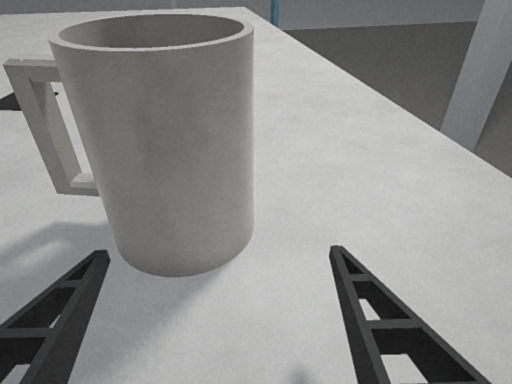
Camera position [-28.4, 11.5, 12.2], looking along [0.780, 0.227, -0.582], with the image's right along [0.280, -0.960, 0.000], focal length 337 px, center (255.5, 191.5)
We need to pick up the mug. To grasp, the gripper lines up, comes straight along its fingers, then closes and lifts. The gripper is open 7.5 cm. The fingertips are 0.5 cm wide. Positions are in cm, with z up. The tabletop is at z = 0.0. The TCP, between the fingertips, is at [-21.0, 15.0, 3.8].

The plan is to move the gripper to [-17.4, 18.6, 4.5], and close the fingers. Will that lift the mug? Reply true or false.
true
